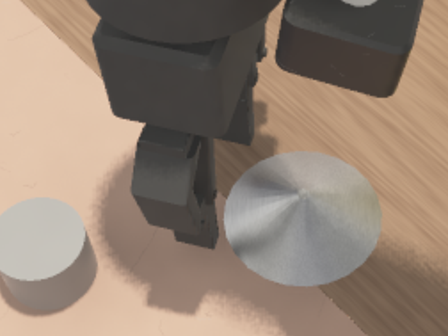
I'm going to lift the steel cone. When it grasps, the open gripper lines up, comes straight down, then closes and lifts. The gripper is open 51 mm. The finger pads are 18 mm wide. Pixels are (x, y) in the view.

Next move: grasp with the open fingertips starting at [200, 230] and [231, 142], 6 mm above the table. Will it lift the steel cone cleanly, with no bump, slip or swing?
No.
